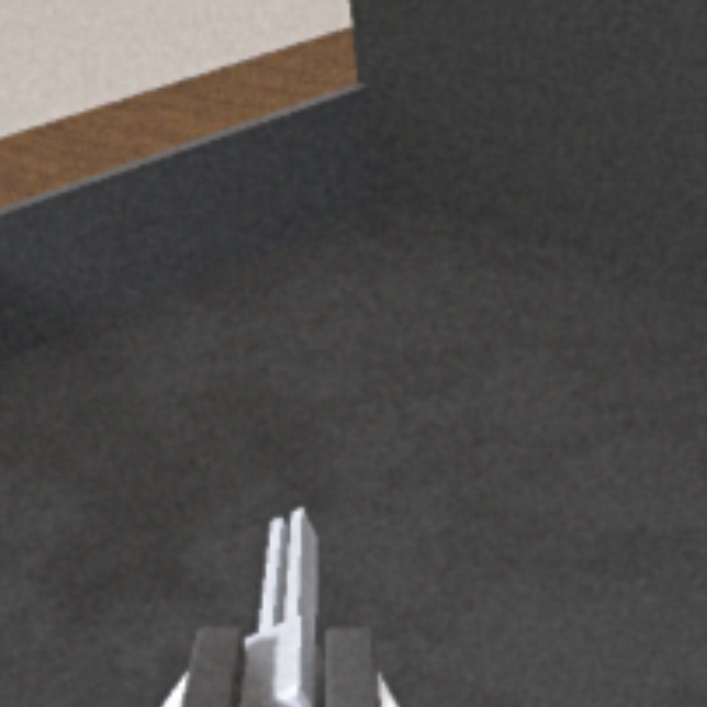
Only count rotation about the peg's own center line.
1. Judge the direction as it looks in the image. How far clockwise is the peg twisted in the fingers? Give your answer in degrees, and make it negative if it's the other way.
-25
